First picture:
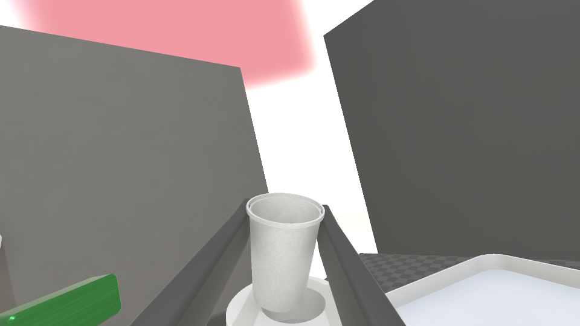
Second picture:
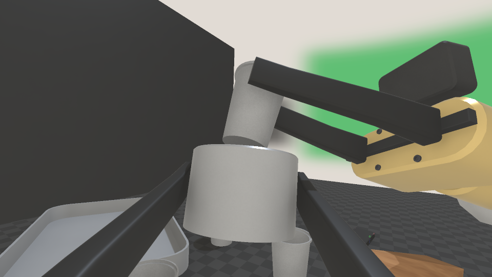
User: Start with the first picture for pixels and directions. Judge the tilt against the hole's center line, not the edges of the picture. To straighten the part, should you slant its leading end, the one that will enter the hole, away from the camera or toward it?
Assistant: toward

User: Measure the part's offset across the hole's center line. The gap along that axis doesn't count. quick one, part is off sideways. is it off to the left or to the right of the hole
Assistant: to the left

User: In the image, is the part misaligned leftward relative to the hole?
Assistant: Yes

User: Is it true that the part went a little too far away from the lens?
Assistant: Yes

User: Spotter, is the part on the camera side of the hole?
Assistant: No

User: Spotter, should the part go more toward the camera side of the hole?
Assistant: Yes

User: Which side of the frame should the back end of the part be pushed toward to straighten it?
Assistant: Left
